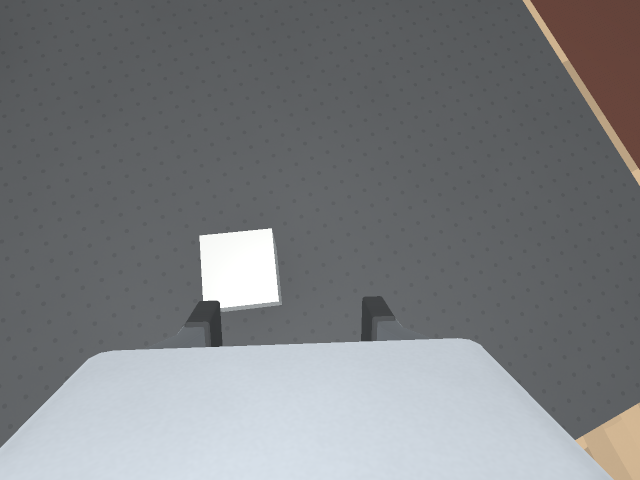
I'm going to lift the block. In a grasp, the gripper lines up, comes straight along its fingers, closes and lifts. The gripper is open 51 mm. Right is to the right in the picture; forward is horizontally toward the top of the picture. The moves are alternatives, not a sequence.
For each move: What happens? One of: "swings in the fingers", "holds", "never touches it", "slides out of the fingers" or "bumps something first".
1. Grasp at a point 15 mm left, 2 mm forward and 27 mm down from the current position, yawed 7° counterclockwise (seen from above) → holds
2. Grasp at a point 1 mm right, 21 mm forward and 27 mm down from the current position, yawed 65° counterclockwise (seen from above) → slides out of the fingers
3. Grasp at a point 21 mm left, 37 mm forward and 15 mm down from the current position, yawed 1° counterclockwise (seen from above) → holds
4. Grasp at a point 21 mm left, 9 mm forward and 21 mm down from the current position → holds
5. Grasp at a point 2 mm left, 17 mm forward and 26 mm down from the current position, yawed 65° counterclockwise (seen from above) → slides out of the fingers
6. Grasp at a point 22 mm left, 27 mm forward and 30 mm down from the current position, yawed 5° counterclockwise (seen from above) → holds
